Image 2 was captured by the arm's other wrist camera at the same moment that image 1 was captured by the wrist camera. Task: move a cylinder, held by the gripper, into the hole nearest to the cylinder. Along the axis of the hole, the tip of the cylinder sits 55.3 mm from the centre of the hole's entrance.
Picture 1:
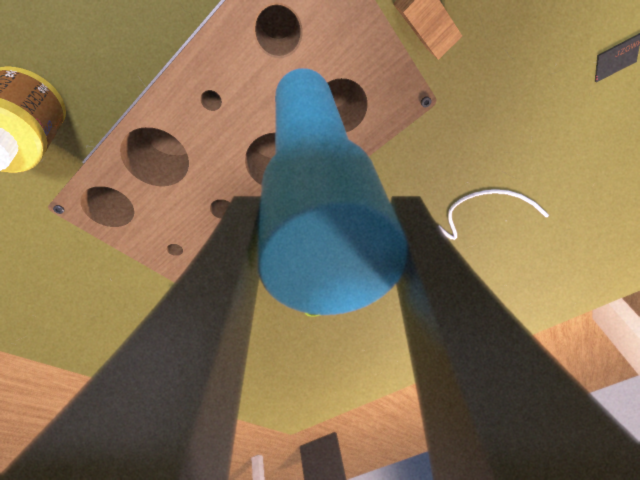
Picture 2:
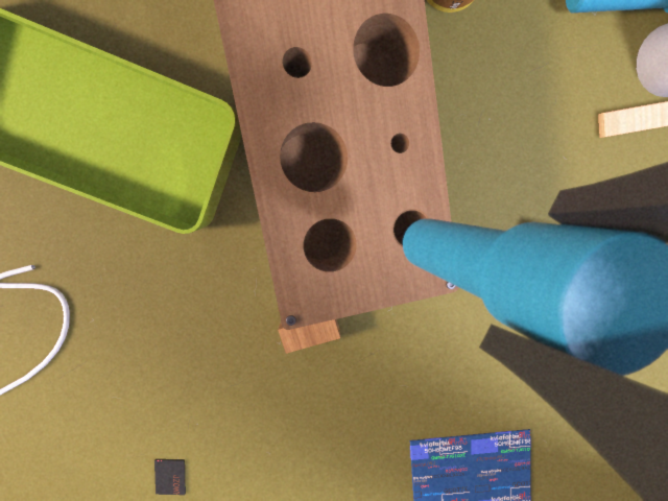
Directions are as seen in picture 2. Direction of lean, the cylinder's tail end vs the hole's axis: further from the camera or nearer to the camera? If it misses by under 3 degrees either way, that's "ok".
ok
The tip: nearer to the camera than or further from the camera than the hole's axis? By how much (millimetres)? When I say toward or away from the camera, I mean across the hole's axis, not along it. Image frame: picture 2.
Nearer, 14.4 mm
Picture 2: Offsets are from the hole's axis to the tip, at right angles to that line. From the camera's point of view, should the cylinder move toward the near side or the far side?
Toward the far side.
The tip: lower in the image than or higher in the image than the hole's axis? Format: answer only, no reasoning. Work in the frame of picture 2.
Lower
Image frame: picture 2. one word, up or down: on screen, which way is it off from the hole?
down
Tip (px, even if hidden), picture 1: (302, 96)
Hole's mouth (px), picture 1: (278, 31)
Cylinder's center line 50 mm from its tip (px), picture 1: (313, 154)
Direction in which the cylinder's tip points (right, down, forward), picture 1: [-0.10, -0.63, 0.77]
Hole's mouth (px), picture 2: (412, 229)
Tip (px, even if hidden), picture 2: (424, 242)
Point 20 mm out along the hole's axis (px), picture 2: (425, 232)
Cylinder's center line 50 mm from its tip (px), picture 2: (489, 263)
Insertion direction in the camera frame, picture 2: [-0.16, -0.15, 0.98]
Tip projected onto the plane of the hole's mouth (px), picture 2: (386, 230)
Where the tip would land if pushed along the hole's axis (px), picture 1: (296, 60)
